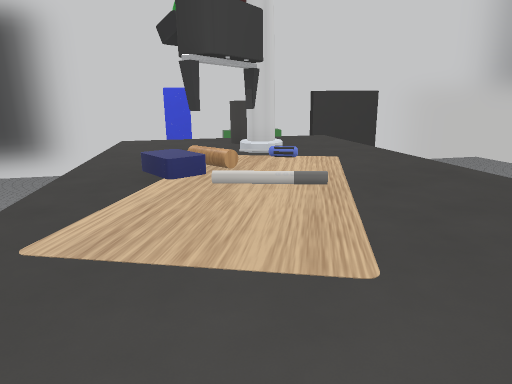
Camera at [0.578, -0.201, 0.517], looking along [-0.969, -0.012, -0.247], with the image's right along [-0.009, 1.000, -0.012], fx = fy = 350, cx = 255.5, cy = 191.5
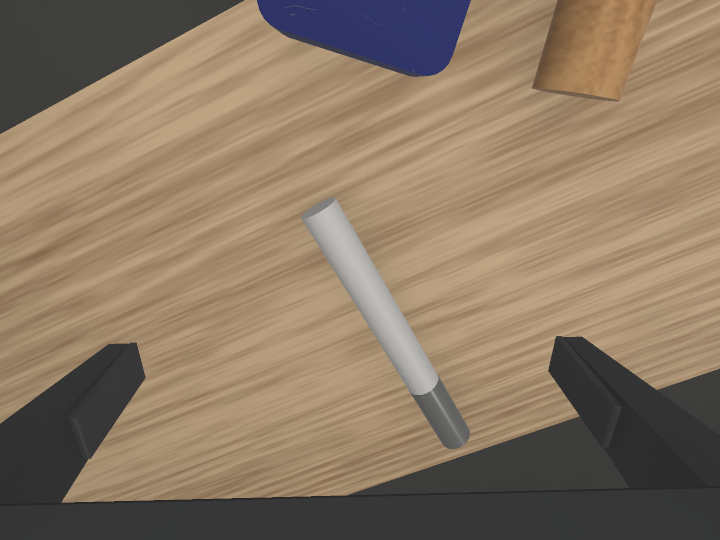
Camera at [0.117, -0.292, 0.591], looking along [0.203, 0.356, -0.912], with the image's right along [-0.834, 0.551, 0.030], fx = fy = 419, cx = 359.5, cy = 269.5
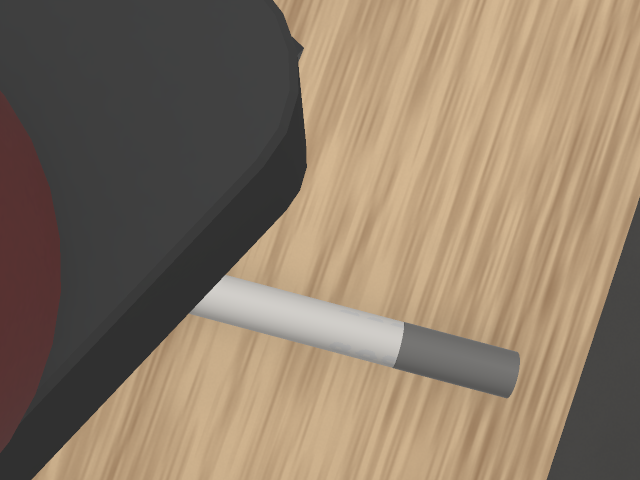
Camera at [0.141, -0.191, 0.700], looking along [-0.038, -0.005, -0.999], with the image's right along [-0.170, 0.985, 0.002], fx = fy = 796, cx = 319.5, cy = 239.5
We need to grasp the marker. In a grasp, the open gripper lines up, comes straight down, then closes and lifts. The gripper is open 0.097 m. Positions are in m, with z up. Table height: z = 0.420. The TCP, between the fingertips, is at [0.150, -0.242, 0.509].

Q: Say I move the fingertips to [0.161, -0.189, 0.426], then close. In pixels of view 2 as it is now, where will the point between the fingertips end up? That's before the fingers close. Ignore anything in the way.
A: [392, 338]

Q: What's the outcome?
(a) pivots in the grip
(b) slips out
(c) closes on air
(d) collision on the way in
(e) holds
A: e

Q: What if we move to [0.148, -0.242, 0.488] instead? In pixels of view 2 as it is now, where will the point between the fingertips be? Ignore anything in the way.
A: [353, 308]

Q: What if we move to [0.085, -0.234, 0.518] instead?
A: [648, 256]

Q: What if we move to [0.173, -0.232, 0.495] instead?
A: [303, 389]

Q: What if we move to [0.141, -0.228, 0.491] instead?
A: [402, 337]

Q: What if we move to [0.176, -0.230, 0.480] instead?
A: [302, 367]

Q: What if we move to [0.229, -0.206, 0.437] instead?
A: [249, 396]

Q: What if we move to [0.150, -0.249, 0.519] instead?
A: [330, 361]
